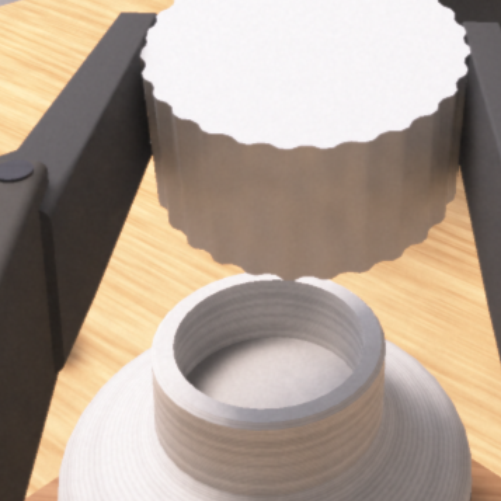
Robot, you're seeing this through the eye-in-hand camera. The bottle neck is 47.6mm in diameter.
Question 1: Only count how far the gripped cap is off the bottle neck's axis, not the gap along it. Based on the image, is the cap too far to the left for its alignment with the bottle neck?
No
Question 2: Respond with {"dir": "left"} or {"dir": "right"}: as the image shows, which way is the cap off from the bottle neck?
{"dir": "right"}
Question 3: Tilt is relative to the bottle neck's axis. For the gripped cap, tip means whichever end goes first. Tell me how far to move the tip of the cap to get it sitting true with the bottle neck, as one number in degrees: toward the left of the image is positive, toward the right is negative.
2°
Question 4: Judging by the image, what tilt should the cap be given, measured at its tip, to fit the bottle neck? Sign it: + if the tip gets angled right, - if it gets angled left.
-2°
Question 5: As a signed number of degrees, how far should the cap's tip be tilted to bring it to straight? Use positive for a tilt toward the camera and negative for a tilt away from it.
+12°
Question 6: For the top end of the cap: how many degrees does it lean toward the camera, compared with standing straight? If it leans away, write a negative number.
+12°
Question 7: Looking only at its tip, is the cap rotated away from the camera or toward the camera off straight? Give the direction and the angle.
Away from the camera, 12°
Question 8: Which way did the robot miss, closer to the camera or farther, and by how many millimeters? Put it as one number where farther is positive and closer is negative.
-5 mm
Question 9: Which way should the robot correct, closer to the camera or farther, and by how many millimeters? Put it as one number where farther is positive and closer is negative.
+5 mm
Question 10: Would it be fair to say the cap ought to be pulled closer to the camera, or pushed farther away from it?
pushed
